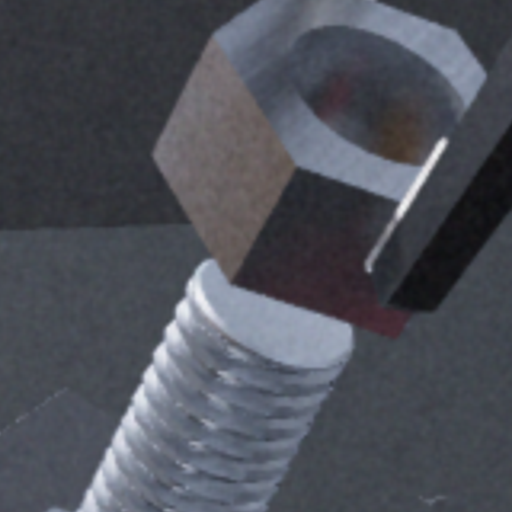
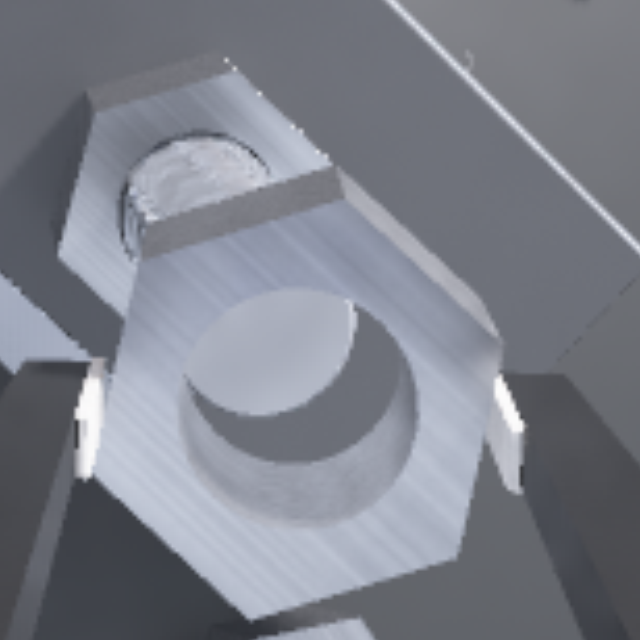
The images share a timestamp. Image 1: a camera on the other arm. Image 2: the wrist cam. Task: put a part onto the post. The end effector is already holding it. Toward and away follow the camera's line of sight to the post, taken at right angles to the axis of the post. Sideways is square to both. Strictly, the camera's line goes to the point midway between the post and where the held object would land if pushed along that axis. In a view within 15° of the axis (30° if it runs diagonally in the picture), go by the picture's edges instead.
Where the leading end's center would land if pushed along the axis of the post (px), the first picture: x=266, y=301
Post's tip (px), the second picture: x=262, y=326
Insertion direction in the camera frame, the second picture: [-0.14, -0.04, 0.99]
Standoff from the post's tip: 12 mm

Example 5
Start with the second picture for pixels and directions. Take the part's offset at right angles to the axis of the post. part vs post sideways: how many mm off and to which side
1 mm, right

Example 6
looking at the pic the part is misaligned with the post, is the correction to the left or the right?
to the left
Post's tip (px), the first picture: x=276, y=307
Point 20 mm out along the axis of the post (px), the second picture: x=299, y=392
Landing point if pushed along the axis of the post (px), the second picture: x=270, y=316
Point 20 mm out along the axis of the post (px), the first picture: x=352, y=159
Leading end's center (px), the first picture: x=312, y=211
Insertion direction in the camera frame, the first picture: [-0.39, 0.75, 0.53]
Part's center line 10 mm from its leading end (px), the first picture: x=352, y=144

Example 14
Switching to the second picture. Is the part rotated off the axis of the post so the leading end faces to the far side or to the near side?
Far side

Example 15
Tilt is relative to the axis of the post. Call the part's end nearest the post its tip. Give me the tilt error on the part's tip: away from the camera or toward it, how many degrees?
Away from the camera, 7°
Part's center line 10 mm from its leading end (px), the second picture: x=295, y=385
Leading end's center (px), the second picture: x=292, y=354

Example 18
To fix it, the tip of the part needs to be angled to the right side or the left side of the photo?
It needs to be angled to the left side.

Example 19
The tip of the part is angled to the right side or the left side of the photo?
It is angled to the right side.

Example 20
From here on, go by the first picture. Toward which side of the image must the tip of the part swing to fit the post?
Right

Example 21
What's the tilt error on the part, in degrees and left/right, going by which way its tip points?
3° left
